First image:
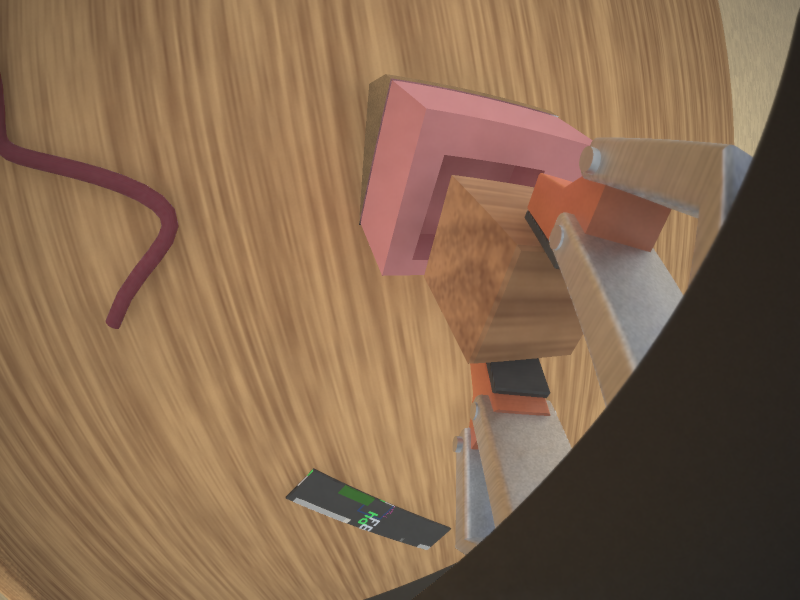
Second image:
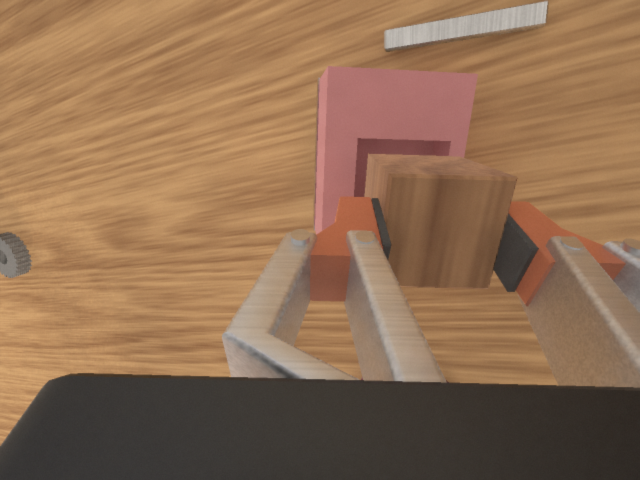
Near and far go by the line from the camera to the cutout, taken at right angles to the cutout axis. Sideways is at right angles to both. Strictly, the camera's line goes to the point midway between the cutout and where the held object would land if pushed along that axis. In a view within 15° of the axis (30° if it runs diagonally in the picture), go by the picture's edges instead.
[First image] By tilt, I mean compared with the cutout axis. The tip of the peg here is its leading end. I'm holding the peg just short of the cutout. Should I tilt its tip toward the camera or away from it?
Toward the camera.
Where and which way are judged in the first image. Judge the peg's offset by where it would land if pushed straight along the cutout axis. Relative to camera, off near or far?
Near
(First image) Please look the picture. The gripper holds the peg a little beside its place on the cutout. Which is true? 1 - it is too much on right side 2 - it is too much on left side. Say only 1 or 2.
2
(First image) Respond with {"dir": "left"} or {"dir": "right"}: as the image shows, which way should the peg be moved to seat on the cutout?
{"dir": "right"}
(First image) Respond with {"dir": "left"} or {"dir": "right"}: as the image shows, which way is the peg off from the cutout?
{"dir": "left"}
